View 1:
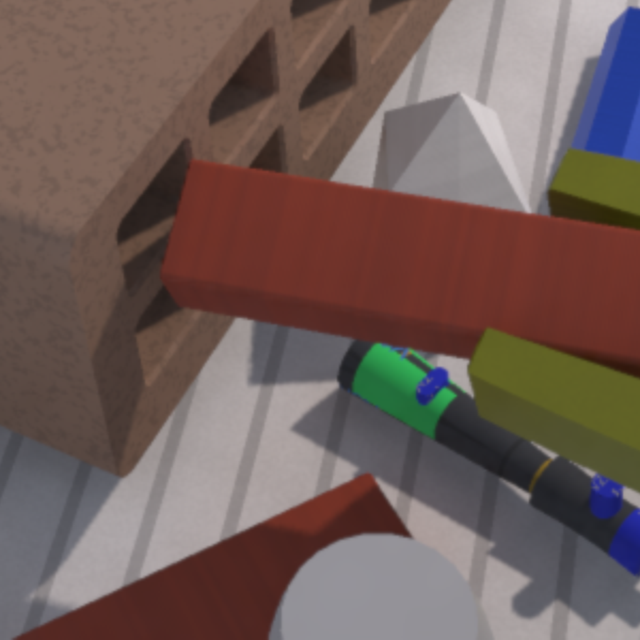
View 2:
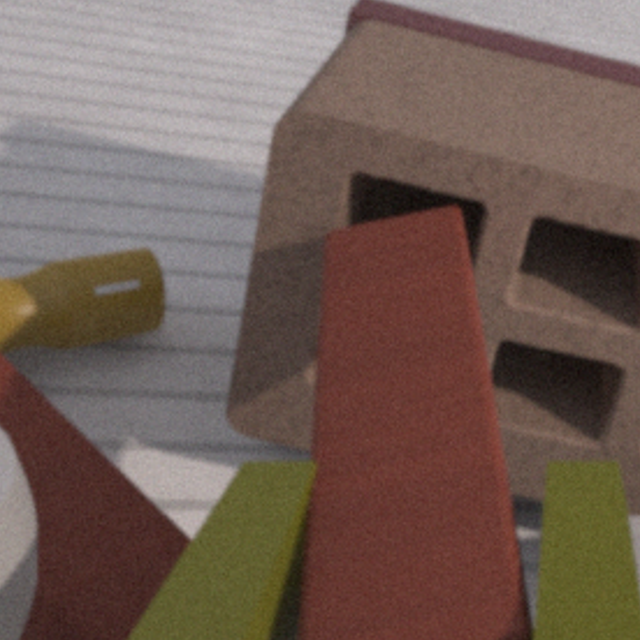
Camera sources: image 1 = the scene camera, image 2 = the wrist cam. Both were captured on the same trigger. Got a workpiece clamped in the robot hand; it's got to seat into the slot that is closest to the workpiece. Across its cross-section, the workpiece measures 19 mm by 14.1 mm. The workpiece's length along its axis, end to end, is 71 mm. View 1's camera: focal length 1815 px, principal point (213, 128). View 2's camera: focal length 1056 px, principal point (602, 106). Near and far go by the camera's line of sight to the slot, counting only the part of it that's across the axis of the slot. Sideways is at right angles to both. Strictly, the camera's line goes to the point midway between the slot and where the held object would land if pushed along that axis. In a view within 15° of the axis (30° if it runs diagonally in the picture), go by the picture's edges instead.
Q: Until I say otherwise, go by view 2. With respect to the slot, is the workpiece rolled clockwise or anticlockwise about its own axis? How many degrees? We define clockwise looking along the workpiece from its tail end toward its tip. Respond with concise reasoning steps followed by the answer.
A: Across its tip, its midline runs from (334, 272) to (467, 245)
Matched to the slot, that would run from (333, 250) to (467, 266)
So it's rolled about 22° anticlockwise
=> Anticlockwise, 22 deg
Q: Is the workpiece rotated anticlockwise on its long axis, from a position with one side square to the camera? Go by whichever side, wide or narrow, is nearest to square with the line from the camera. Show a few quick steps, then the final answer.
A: Across its tip, its midline runs from (334, 272) to (467, 245)
Square to the camera, that would run from (332, 264) to (468, 252)
So it's rolled about 8° anticlockwise
=> Yes
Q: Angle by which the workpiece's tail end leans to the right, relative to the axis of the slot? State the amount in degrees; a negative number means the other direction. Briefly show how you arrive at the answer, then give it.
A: Tip at (401, 258)
50 mm back along its center line: (417, 523)
If it were straight, that would be at (309, 506)
The difference has a component of 107.6 px to the right
At about 10.12 px/mm, that's 107.6 / 10.12 = 10.6 mm
Its tail end leans asin(10.6 / 50) = 12° that way, so its tip points to the left
=> 12
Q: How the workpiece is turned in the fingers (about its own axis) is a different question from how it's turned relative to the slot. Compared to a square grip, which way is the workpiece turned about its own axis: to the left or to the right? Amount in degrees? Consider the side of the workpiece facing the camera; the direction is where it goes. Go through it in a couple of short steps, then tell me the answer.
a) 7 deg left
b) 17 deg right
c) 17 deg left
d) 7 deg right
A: Across its tip, its midline runs from (334, 272) to (467, 245)
Square in the fingers, that would run from (333, 265) to (468, 251)
So it's rolled about 7° to the left
=> a
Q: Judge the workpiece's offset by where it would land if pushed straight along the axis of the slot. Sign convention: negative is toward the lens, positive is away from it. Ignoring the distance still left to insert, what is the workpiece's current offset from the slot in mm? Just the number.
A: 1.8
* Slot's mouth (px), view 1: (159, 216)
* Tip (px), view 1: (183, 233)
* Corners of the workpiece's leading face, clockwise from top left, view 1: (189, 156), (208, 191), (178, 308), (157, 278)
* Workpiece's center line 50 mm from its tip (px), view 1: (522, 291)
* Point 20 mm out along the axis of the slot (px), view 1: (278, 260)
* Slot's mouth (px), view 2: (408, 234)
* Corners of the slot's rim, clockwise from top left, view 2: (350, 173), (486, 205), (464, 292), (332, 262)
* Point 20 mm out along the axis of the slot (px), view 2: (381, 307)
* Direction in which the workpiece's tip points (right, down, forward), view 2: [-0.20, -0.40, 0.89]
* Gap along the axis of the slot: 4.0 mm
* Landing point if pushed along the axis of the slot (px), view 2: (406, 245)
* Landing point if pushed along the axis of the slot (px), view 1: (160, 224)
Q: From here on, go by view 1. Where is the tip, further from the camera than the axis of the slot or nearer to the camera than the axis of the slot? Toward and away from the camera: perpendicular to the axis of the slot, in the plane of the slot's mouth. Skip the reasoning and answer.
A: Further
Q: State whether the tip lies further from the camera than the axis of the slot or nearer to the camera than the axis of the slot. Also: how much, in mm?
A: Further, 1.5 mm
